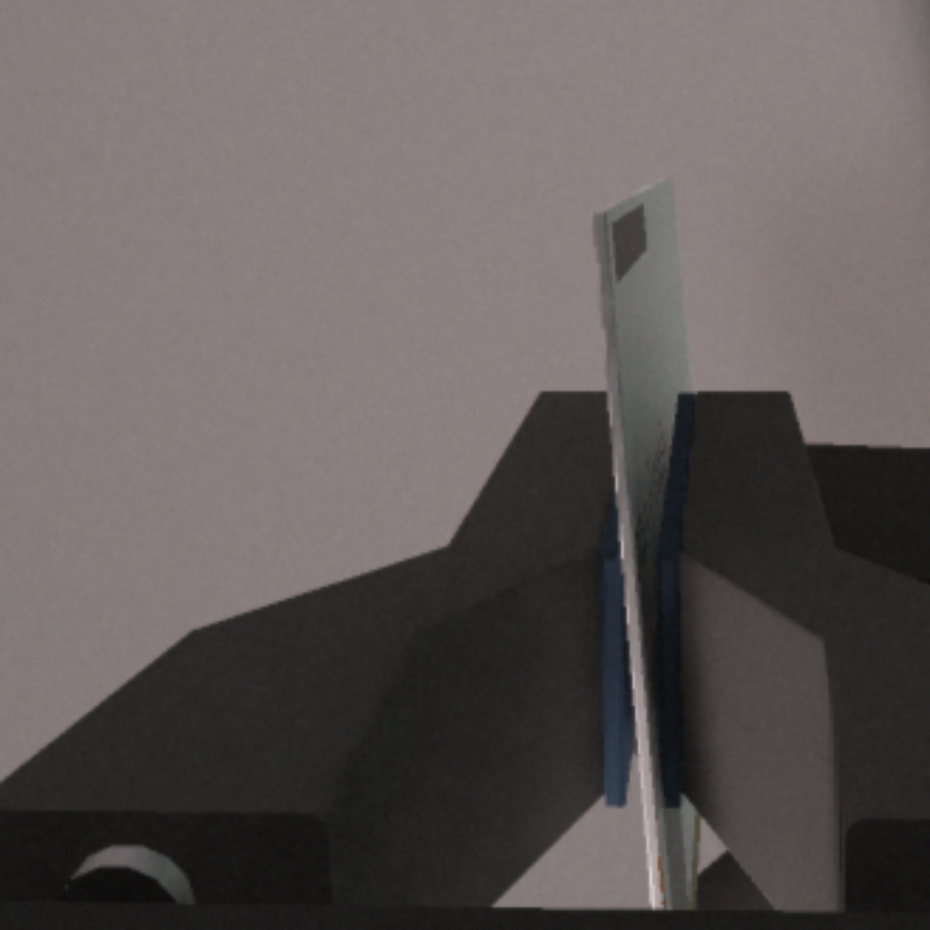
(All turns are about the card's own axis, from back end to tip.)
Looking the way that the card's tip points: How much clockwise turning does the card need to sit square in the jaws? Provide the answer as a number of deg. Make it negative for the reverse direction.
5
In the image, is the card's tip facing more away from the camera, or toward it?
Away
